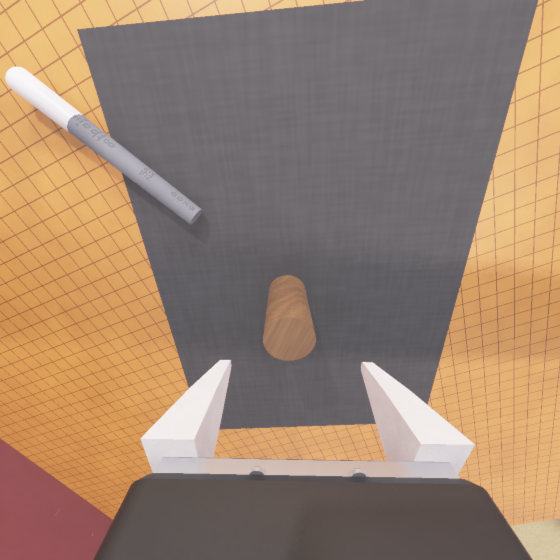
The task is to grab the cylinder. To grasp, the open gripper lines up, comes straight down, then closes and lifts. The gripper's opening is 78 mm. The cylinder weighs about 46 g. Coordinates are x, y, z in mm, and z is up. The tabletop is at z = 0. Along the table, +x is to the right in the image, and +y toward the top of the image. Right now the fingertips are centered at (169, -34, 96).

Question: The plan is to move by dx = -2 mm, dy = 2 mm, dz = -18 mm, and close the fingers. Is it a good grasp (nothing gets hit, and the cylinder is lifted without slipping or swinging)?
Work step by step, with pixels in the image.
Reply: Open fingertips: (233, 340) and (349, 342)
Their height above the table: 78 mm
Way in: clear.
Between the pads: nothing. They close 3 mm short of it.
Answer: No.
